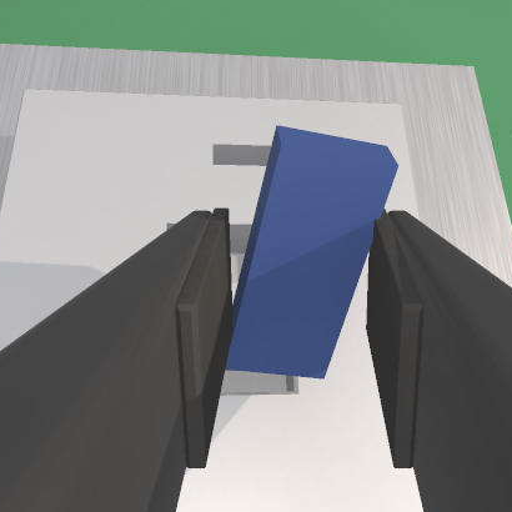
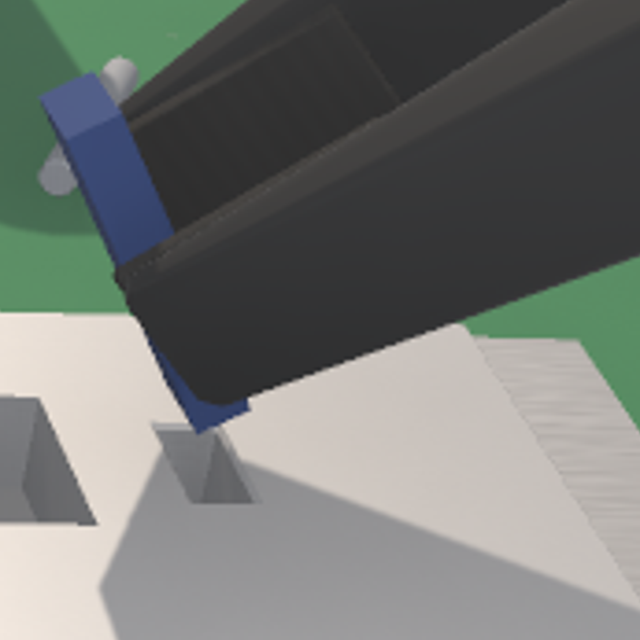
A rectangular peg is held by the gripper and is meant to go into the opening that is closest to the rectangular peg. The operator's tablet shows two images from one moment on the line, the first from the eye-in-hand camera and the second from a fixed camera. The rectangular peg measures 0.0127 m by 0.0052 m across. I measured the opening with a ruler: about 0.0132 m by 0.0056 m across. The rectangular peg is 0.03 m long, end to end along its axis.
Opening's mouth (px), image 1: (244, 370)
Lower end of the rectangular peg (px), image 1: (273, 360)
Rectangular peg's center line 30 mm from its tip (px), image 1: (336, 146)
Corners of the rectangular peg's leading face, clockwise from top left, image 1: (223, 341), (318, 351), (324, 379), (224, 369)
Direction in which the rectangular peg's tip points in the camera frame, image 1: [-0.24, 0.85, 0.47]
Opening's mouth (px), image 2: (206, 462)
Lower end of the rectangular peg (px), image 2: (208, 397)
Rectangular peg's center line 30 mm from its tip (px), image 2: (79, 105)
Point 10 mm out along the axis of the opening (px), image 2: (227, 363)
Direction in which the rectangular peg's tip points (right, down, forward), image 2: [0.43, 0.81, 0.40]
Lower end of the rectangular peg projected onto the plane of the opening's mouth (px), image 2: (198, 443)
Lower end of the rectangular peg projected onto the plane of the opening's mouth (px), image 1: (270, 371)
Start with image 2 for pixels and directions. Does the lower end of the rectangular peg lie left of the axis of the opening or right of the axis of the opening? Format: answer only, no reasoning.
Left
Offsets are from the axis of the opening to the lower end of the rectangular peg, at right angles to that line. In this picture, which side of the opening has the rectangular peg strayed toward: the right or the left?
It has strayed toward the left.
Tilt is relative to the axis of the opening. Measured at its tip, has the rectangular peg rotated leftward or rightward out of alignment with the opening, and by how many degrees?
Rightward, 32°
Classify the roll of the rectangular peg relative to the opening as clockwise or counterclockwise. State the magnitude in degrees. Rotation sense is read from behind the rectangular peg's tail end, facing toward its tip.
Clockwise, 2 degrees
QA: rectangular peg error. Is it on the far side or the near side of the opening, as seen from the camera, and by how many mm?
Far side, 3 mm
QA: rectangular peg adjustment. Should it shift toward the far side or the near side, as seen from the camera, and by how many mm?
Near side, 3 mm
